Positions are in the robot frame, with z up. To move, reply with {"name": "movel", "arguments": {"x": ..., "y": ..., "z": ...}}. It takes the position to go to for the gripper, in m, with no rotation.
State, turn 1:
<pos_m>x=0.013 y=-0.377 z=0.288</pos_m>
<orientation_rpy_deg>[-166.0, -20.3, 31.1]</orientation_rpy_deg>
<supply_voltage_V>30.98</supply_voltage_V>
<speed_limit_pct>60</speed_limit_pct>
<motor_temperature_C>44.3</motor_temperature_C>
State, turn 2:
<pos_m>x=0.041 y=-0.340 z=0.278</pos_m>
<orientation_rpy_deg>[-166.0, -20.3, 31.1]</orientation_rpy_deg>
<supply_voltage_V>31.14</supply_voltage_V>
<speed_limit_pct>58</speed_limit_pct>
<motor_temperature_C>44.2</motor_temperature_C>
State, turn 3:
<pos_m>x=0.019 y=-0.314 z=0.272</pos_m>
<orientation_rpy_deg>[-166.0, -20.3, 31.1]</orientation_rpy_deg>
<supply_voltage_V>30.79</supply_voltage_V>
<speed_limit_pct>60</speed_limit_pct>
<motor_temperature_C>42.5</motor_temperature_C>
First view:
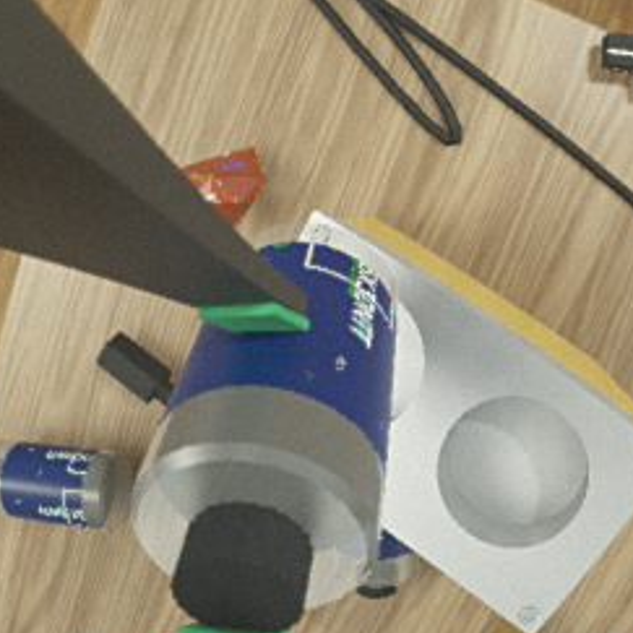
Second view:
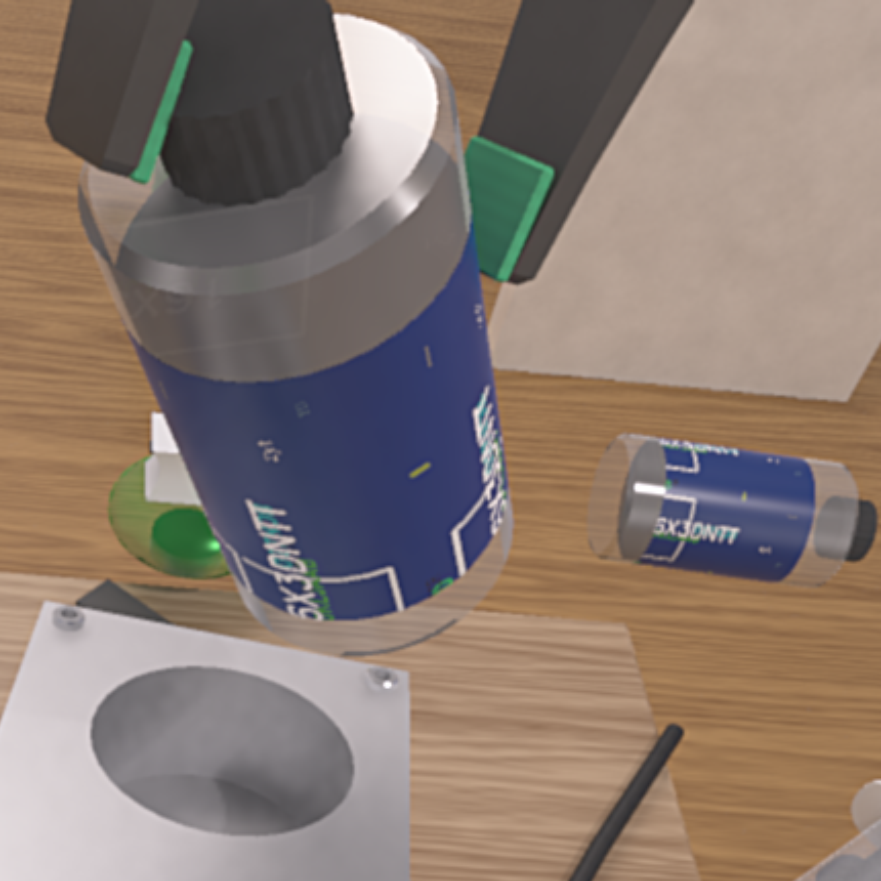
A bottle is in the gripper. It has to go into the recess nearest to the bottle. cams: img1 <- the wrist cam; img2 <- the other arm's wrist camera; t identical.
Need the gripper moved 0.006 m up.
{"name": "movel", "arguments": {"x": 0.019, "y": -0.314, "z": 0.278}}
